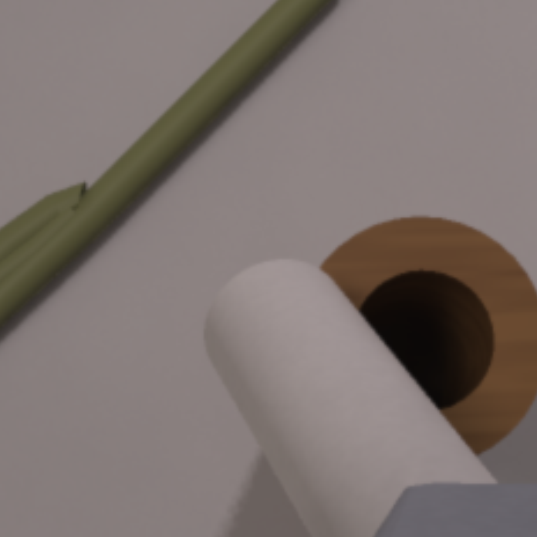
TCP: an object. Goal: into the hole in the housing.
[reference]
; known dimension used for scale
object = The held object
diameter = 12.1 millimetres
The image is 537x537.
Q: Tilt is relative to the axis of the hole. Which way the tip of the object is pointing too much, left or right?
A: It points too much to the left.

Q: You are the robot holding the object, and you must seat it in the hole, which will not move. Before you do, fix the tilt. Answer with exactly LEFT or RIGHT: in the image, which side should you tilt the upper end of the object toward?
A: LEFT

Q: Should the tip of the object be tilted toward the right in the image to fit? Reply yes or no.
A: yes

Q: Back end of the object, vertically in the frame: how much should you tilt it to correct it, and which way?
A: 31°, up

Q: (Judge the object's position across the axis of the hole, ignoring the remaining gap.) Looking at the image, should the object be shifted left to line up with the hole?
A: No

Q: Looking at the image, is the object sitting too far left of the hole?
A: Yes

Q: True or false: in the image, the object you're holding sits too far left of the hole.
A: True
